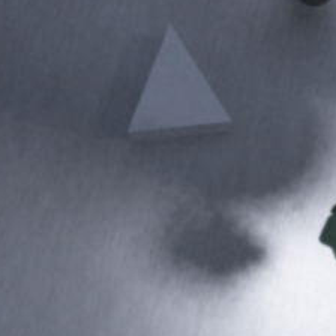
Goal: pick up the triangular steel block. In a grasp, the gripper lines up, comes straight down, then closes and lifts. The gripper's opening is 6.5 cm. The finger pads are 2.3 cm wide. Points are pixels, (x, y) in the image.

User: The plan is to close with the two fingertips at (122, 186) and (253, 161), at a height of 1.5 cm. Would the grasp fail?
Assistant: Yes
